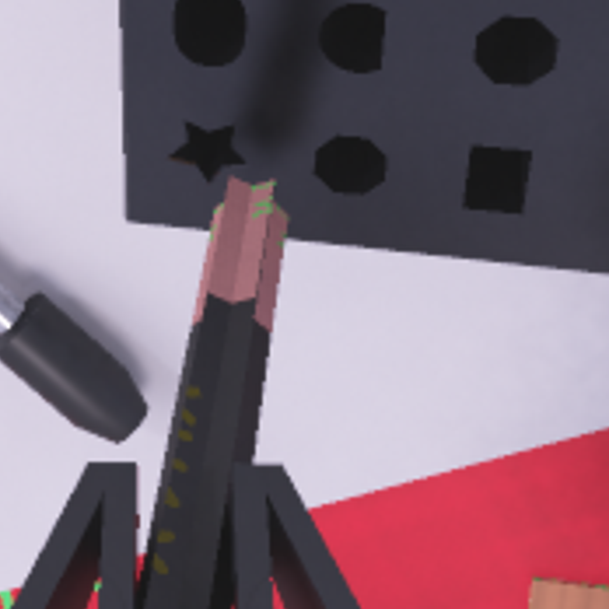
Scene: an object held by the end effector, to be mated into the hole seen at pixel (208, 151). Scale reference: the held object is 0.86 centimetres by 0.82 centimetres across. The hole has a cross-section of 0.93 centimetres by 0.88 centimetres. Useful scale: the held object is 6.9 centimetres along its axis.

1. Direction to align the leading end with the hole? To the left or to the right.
left
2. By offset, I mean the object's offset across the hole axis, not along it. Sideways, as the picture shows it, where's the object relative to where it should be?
Too far right
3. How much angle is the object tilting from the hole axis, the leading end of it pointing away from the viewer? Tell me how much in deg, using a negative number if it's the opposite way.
0
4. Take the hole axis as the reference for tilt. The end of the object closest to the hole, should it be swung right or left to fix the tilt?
It should be swung right.
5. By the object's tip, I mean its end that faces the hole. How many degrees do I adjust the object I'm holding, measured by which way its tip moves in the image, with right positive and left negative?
2°
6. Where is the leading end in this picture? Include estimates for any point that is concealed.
(252,200)
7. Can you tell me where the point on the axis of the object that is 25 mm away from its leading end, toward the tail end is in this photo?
(226,346)
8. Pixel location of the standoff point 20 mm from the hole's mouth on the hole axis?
(179,256)
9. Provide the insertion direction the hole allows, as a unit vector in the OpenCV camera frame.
[0.21, -0.58, 0.79]
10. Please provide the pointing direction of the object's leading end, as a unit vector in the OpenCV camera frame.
[0.19, -0.58, 0.79]
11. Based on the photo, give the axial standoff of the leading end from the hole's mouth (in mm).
7
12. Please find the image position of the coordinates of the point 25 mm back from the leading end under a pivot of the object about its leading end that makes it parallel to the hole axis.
(220,346)
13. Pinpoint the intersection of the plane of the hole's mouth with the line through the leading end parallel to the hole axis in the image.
(259,166)
